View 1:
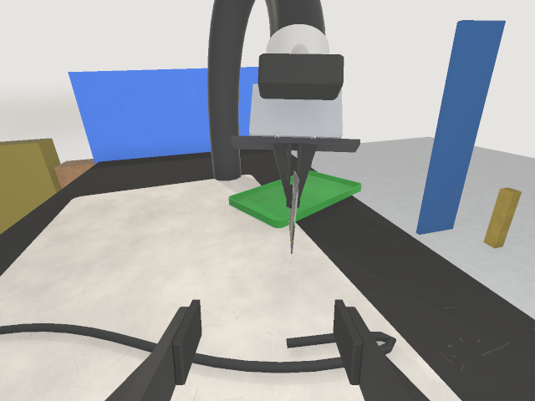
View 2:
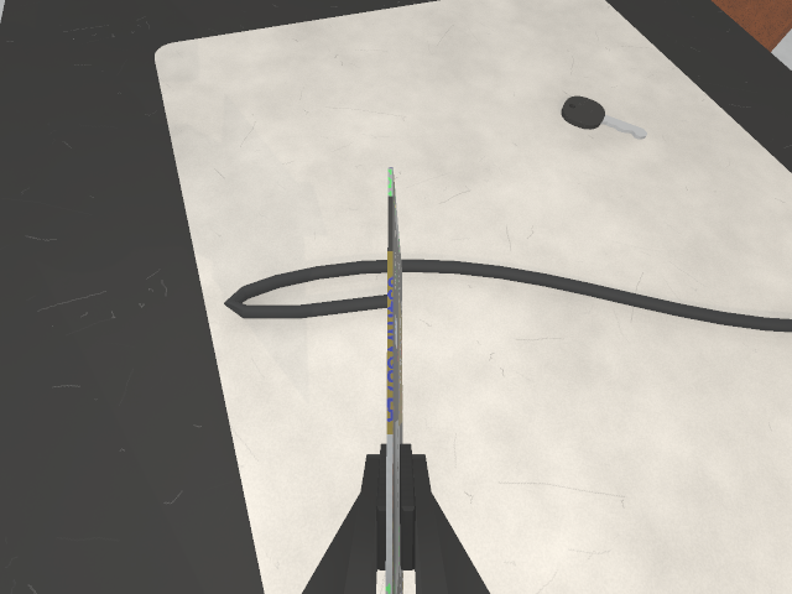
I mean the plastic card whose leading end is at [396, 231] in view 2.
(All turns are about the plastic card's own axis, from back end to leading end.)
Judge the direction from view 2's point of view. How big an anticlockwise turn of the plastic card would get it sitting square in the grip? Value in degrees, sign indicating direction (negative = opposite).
-2

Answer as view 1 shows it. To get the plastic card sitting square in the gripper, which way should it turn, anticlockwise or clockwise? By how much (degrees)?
Anticlockwise, 2°
